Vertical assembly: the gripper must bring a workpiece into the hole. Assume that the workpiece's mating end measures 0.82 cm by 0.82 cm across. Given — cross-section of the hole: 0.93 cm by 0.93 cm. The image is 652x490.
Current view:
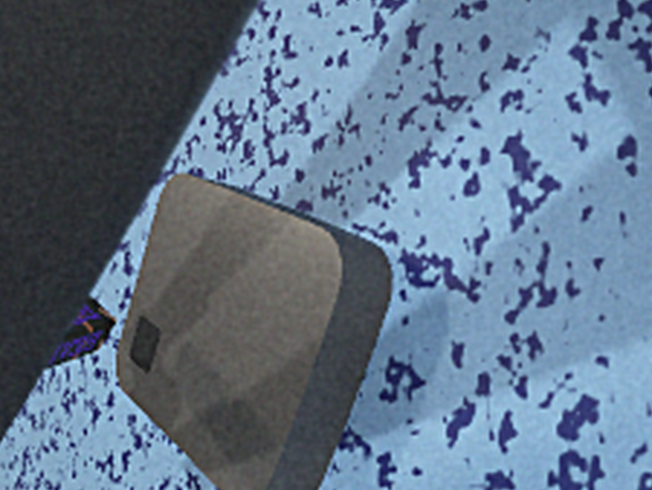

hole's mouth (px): (144, 344)
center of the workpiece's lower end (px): (93, 322)
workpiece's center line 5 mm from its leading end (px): (78, 327)
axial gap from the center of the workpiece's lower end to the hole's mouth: 12.5 mm
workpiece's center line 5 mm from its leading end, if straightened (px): (69, 319)
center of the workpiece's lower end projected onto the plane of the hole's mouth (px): (148, 330)
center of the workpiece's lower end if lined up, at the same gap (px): (89, 337)

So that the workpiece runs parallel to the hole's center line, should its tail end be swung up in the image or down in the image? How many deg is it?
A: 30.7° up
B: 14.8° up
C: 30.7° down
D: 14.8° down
B

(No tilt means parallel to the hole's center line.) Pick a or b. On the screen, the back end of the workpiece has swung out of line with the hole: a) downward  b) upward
a

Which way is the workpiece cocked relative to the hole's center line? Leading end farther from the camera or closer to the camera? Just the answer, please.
farther

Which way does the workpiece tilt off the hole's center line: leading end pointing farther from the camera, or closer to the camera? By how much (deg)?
farther, 29.3°

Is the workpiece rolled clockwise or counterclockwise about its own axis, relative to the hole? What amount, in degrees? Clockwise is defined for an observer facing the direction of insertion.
Unclear from this view: probably between 26.0° clockwise and 6.0° counterclockwise. A closer look or another angle would help.

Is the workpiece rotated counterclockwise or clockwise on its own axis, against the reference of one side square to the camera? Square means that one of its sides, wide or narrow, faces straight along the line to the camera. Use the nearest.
counterclockwise

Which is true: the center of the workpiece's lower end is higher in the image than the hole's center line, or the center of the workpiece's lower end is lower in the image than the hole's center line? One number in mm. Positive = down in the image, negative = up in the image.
-2.9

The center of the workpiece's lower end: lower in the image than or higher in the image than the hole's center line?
higher
